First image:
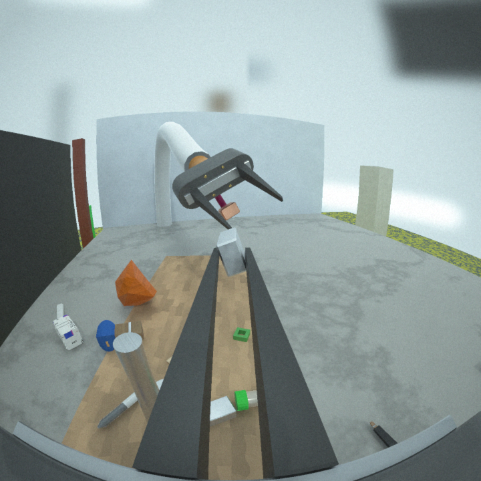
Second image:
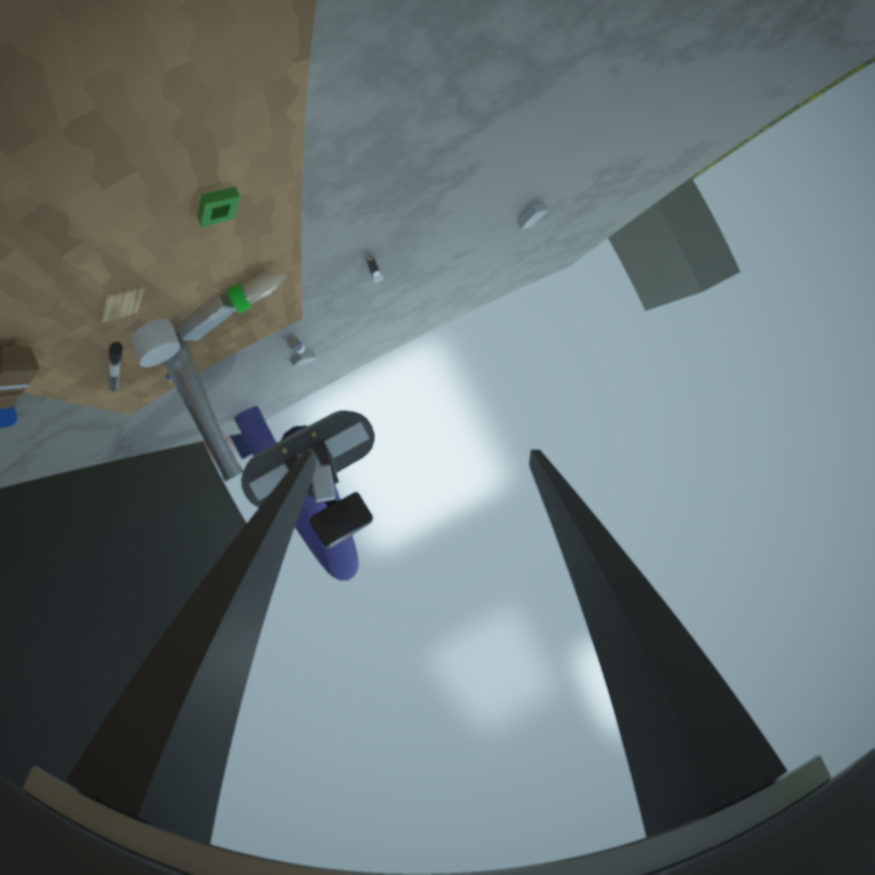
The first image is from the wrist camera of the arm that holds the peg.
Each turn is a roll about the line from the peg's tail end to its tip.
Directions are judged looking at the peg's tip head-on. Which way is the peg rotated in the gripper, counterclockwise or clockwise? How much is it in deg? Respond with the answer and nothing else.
20° clockwise
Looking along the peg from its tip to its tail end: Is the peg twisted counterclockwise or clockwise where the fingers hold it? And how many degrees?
20° clockwise
